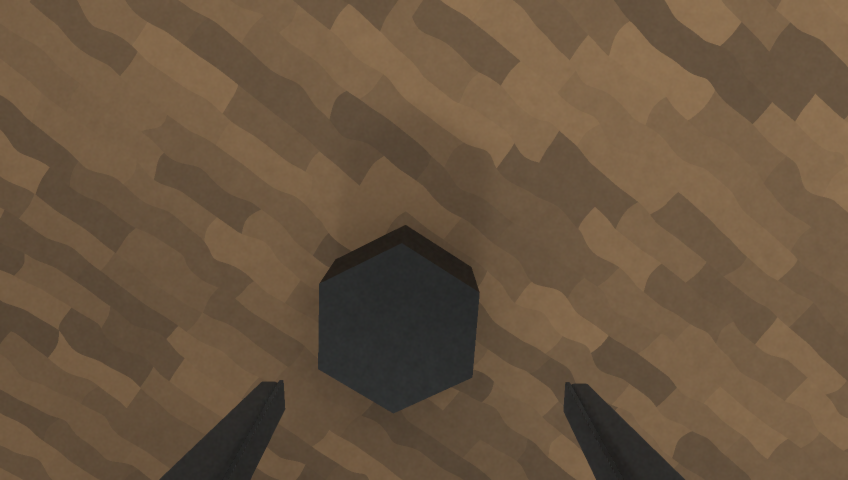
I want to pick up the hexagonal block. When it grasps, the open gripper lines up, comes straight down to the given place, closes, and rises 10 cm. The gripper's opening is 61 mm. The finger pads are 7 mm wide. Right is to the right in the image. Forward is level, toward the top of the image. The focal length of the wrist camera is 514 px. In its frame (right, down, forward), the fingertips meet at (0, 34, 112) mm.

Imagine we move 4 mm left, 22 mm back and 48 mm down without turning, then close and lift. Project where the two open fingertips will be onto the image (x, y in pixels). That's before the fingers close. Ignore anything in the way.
(316, 379) and (507, 380)

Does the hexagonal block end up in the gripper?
No
